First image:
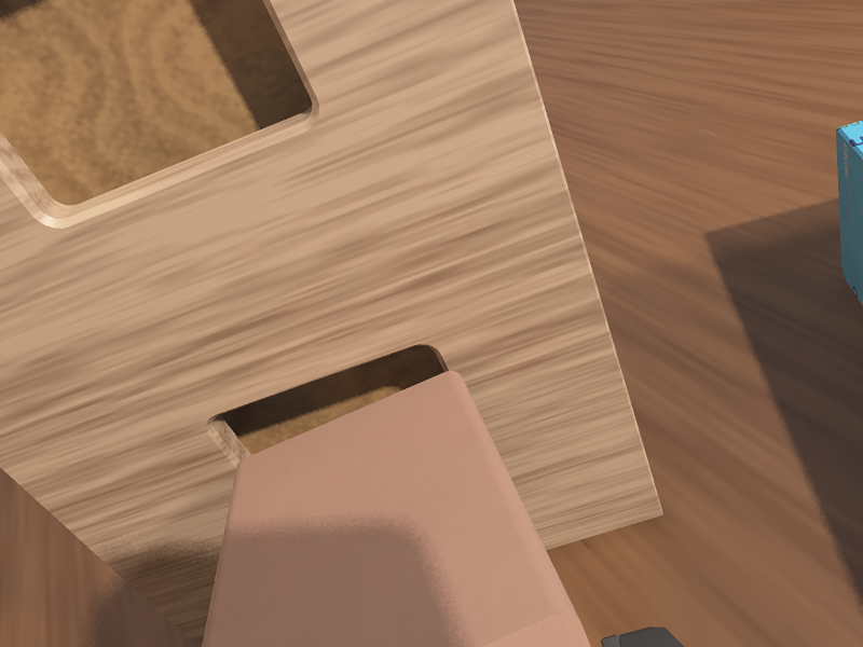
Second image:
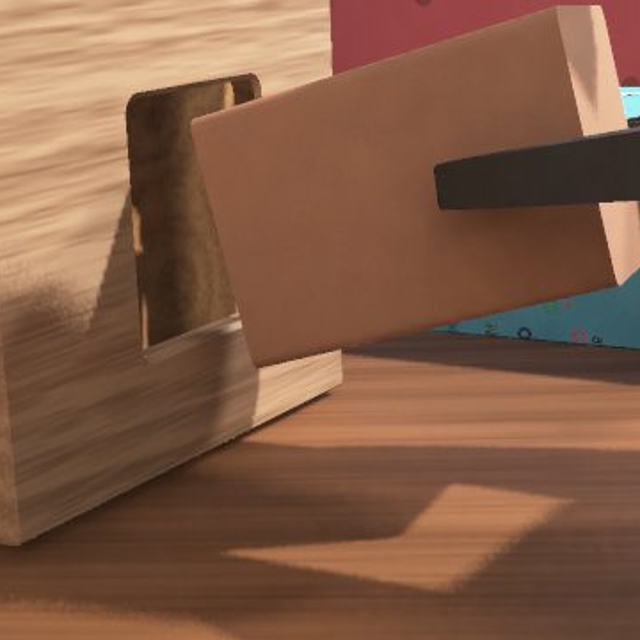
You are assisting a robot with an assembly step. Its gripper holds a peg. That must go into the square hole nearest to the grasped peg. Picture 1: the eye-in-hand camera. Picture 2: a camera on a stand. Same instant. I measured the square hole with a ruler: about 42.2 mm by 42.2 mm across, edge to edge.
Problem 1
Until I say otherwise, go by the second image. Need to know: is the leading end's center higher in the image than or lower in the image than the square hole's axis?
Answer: lower

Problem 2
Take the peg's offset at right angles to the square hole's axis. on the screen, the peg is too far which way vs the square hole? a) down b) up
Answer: a

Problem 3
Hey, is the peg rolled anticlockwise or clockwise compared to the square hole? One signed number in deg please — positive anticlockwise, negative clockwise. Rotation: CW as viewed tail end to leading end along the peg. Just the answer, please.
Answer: -1

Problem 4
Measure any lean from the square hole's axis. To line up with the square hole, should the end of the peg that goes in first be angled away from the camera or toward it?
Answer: away

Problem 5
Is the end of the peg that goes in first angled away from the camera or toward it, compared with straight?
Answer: toward

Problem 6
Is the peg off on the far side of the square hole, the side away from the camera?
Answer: Yes

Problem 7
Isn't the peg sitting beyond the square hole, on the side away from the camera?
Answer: Yes

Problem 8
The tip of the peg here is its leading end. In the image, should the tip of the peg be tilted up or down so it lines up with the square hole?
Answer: up

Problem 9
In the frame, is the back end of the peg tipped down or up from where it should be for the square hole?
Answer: up
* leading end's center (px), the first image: [392, 509]
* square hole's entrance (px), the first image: [365, 462]
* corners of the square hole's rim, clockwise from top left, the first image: [205, 423], [429, 344], [504, 497], [313, 557]
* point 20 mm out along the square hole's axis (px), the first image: [365, 551]
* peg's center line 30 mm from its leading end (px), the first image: [413, 630]
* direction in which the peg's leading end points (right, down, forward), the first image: [-0.16, -0.32, 0.93]
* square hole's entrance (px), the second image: [203, 214]
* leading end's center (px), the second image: [264, 232]
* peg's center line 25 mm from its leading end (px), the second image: [402, 194]
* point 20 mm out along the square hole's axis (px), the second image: [306, 215]
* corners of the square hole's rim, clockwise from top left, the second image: [127, 100], [258, 77], [268, 311], [145, 360]
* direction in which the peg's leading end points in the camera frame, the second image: [-0.87, 0.16, 0.47]
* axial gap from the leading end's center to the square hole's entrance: 10 mm
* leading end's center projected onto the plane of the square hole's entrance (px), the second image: [215, 231]
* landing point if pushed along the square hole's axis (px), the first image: [390, 468]

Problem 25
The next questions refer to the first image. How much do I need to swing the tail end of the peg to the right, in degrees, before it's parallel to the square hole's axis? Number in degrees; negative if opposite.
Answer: -4

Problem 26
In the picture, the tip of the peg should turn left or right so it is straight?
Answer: right
